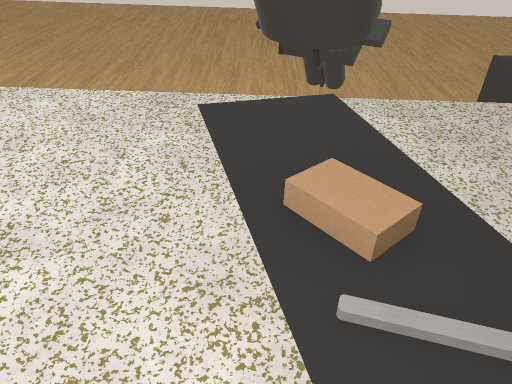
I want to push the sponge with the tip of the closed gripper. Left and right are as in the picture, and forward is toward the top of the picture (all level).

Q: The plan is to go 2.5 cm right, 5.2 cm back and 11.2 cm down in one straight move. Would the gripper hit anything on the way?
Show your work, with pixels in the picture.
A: Path of the gripper's tip: [325, 78] to [347, 234]
Height above the table: 12.2 cm to 1.0 cm
After 10.1 cm, a finger hits the sponge at [345, 215].
Answer: Yes
